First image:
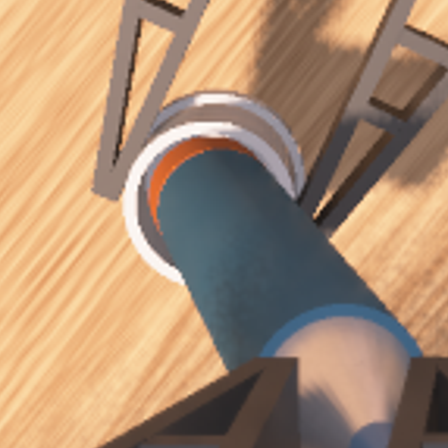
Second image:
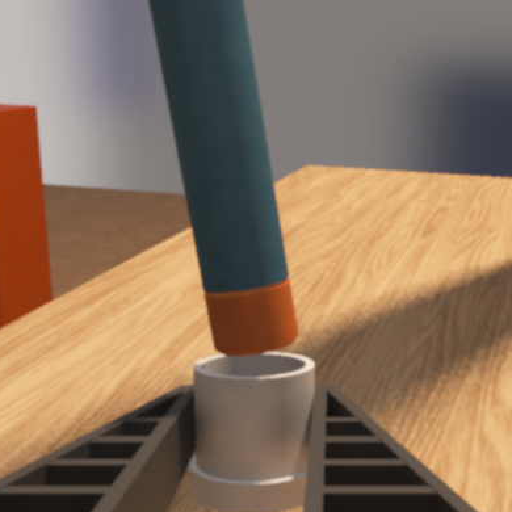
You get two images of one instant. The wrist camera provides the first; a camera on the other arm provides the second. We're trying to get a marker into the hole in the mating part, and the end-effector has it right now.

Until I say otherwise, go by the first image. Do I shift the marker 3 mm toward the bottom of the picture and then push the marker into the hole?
No. Tilt the marker's rear end 9.3 degrees to the left, pivoting on its leading end. Then make that move, and slide it straight in.
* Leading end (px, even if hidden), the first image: (209, 194)
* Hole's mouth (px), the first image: (209, 205)
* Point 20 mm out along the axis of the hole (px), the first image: (203, 230)
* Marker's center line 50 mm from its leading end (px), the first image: (254, 262)
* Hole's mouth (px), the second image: (254, 364)
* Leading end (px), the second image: (257, 344)
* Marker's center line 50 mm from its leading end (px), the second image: (215, 110)
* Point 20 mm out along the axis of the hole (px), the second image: (252, 274)
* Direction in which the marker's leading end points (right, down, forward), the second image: [0.15, 0.96, 0.22]
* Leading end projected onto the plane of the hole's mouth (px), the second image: (257, 367)
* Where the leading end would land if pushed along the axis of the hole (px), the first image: (210, 188)
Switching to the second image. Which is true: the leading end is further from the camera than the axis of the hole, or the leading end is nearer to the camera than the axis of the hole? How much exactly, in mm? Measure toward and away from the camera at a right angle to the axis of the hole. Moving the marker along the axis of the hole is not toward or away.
Nearer, 3 mm
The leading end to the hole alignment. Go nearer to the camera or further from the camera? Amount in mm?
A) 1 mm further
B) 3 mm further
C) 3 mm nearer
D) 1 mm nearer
B
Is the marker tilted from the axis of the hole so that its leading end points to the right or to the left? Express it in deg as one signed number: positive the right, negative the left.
8.9
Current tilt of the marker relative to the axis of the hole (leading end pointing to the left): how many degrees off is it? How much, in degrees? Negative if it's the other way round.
-8.9
